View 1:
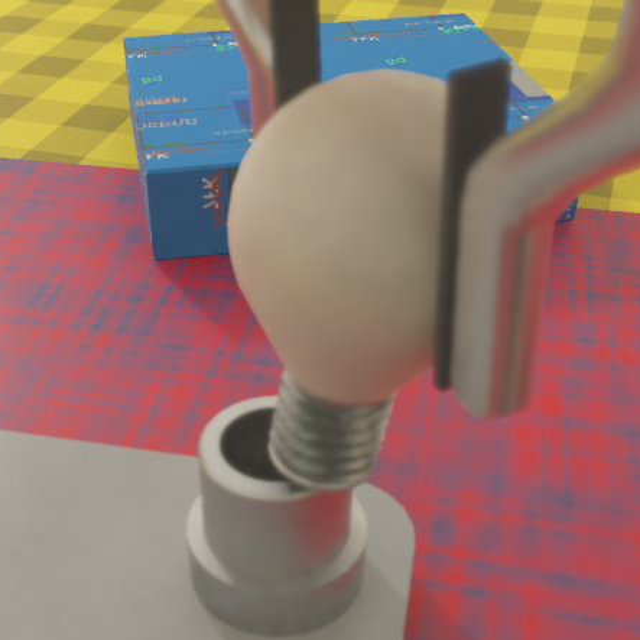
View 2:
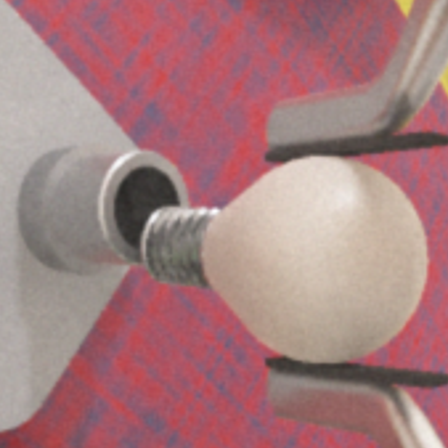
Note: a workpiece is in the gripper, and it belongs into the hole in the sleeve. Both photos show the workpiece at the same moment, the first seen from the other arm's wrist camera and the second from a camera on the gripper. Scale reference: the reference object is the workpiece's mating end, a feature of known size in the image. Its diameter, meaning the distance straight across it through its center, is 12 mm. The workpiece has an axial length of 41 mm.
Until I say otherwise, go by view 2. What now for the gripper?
Swing the workpiece's rear end 3 degrees up in the image and 9 degrees towards the camera, pivoting on its leading end. Move the workpiece 5 mm up in the image and 3 mm towards the camera. Then guide it straight in.
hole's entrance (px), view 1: (276, 442)
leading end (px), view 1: (320, 457)
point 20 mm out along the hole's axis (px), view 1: (276, 290)
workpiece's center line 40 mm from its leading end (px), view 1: (408, 96)
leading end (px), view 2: (164, 244)
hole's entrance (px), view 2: (148, 208)
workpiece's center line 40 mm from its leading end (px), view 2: (409, 268)
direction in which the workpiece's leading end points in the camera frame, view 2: [-0.72, -0.08, 0.69]
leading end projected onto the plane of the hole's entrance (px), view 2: (160, 244)
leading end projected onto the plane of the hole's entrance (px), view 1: (320, 464)
